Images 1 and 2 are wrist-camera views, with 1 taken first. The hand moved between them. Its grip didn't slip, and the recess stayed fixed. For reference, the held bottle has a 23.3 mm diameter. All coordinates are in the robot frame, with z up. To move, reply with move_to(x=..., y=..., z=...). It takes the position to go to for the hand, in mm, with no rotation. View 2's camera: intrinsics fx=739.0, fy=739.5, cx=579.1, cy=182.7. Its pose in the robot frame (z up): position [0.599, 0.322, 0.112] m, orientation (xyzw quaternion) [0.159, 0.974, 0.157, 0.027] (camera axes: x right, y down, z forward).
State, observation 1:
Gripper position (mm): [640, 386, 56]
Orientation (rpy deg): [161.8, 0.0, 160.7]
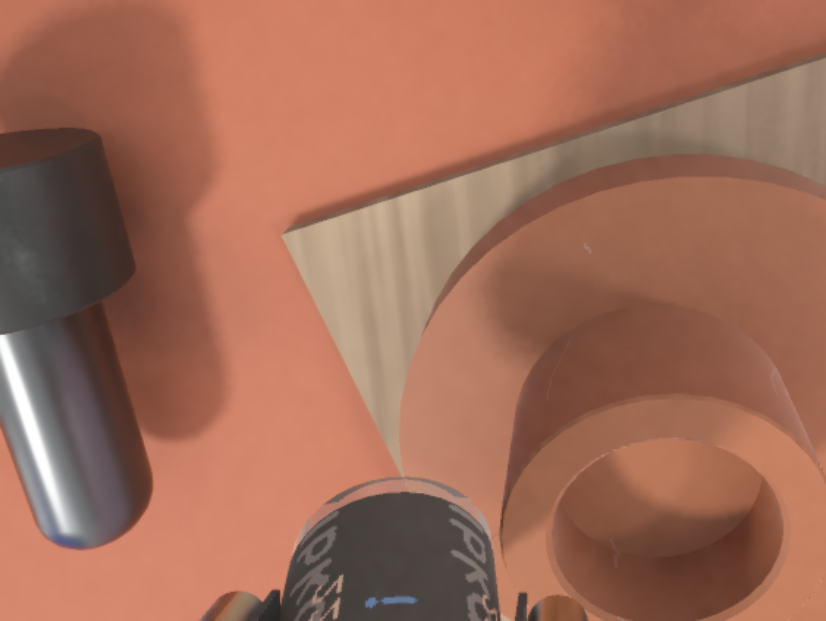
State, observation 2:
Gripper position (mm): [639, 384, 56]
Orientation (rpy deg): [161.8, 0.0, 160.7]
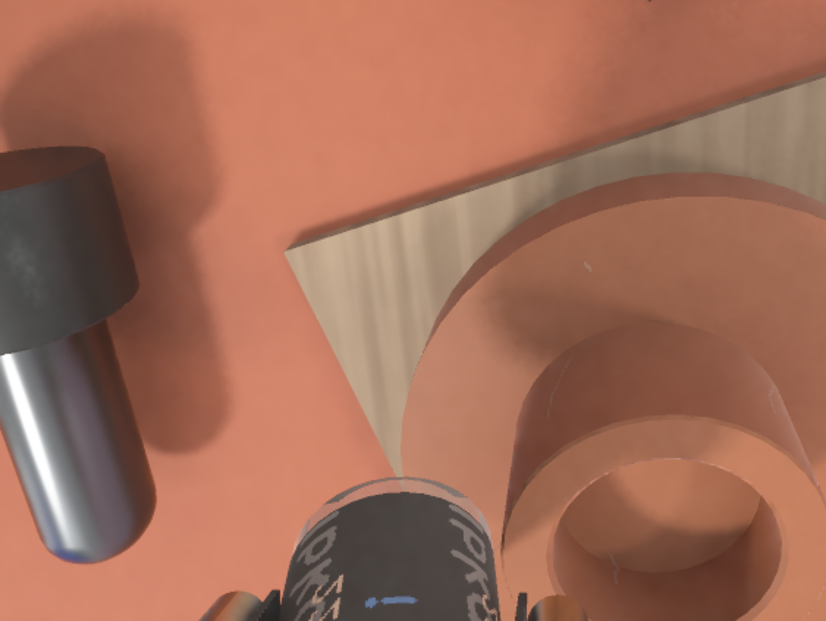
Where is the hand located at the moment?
[639, 384, 56]
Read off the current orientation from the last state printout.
[161.8, 0.0, 160.7]
